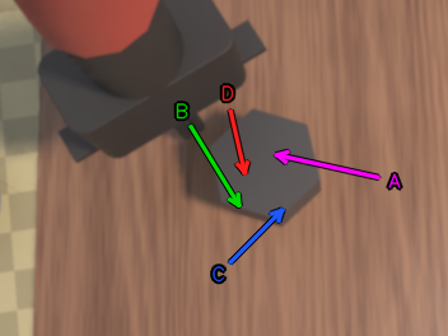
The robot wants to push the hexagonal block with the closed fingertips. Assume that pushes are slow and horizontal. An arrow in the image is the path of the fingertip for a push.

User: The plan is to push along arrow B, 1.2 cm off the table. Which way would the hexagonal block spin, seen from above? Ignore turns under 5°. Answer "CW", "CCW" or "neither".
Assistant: CCW

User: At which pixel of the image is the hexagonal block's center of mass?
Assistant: (267, 169)

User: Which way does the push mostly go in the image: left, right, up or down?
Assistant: down

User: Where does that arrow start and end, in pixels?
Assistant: From (190, 126) to (239, 205)
